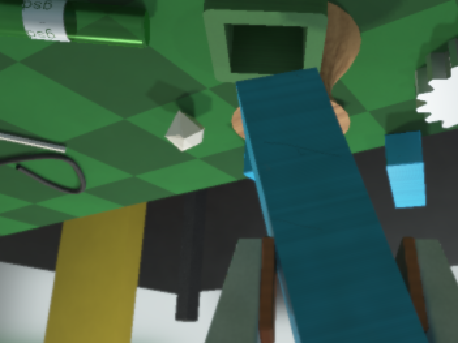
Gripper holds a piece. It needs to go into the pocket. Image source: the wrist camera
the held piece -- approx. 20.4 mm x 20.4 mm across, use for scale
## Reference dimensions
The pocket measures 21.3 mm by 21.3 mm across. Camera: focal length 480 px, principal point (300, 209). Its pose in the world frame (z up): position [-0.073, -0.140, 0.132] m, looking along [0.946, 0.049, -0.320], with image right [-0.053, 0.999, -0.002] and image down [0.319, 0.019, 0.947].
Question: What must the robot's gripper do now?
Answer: Tilt the piece's tail end 13 deg to the left and 17 deg further from the camera, pivoting on its tip. Turn it 2 deg clockwise, as seen from its tail end. Shift the piece 3.5 mm to the left. Then guide it straight in.

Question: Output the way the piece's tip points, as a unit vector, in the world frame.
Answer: [0.28, -0.23, -0.93]

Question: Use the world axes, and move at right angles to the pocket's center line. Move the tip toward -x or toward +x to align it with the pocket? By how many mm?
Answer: +x, 0.4 mm

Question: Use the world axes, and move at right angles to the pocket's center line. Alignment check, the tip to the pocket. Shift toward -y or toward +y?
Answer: -y

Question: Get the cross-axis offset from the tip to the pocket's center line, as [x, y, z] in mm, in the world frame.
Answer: [0.4, -3.5, 0.0]

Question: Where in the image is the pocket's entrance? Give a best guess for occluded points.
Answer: (266, 51)

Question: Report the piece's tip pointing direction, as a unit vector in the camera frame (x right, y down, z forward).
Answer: [-0.24, -0.80, 0.55]

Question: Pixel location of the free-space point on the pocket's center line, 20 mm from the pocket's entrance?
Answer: (264, 115)

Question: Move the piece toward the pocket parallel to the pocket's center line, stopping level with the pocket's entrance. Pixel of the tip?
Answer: (279, 51)

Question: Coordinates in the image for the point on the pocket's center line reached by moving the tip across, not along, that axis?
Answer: (264, 103)
